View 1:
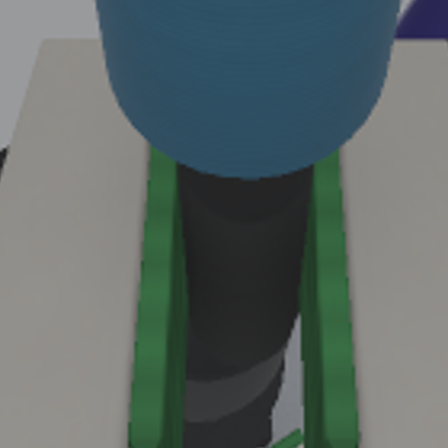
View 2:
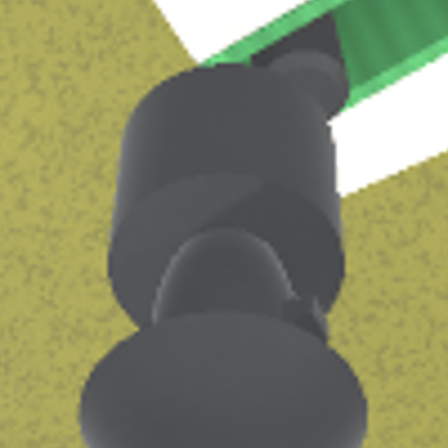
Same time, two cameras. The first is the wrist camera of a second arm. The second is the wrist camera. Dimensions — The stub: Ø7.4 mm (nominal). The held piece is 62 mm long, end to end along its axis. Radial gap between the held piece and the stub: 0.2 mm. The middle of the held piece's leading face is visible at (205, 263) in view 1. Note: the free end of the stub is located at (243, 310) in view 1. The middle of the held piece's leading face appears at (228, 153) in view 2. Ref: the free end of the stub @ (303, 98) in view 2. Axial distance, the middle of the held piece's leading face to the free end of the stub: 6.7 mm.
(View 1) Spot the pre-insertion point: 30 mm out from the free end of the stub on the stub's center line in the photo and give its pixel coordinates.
(241, 429)
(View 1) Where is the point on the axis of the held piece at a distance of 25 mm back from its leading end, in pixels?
(197, 348)
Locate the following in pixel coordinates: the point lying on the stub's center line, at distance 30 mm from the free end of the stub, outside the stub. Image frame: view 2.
(354, 368)
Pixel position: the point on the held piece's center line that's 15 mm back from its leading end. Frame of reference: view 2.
(225, 284)
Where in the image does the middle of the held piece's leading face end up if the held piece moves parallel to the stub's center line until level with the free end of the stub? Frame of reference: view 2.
(222, 102)
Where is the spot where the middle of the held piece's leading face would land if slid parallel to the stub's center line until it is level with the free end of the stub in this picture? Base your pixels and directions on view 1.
(203, 228)
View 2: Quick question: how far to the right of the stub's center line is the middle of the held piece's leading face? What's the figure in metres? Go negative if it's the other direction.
-0.0062
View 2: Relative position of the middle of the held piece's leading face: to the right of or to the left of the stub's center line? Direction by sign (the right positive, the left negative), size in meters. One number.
-0.0062
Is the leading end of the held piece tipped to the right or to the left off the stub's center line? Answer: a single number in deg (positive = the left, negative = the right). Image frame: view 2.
-4
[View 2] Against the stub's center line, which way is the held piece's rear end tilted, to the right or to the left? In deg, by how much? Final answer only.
left, 4°
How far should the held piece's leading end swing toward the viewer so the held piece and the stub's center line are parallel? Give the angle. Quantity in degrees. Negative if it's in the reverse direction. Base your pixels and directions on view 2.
1
